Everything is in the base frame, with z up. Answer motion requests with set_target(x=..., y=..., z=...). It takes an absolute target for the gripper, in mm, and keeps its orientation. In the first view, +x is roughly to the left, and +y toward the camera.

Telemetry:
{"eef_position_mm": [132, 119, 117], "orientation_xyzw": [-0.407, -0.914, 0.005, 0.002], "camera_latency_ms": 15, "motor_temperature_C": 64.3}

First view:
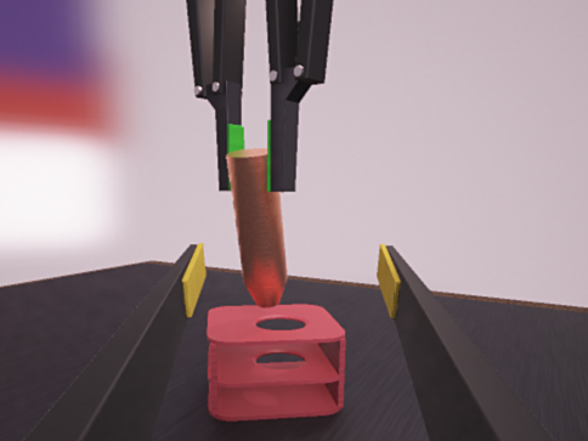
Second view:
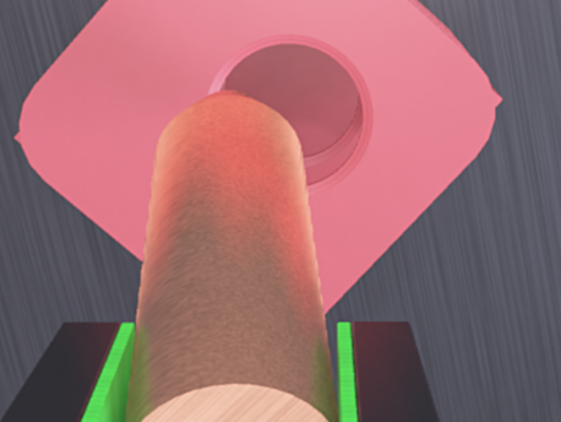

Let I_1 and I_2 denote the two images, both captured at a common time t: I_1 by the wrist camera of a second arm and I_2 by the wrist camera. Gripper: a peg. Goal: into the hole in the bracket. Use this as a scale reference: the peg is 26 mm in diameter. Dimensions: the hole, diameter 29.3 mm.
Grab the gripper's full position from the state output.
[132, 119, 117]
